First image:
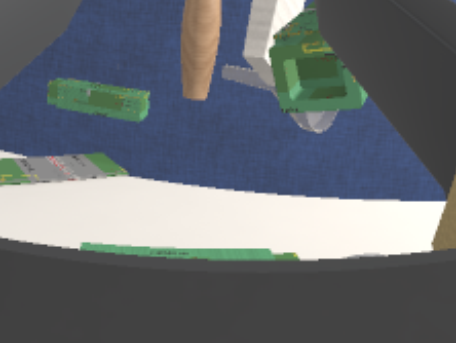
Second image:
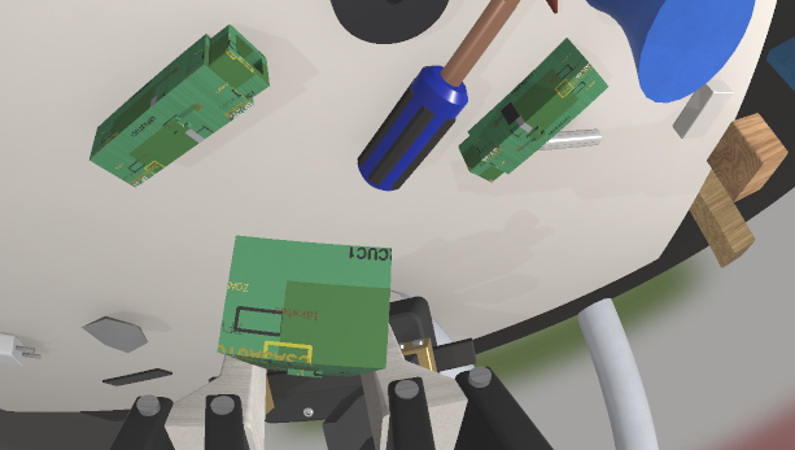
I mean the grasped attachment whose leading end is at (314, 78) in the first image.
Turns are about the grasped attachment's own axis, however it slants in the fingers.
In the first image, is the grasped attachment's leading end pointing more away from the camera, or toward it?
Toward

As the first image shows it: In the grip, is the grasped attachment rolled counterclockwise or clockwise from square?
Counterclockwise

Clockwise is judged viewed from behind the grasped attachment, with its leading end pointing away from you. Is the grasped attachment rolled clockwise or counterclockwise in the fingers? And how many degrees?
10.5° clockwise

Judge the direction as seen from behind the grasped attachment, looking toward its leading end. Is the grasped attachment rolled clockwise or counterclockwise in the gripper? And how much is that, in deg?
10.5° clockwise
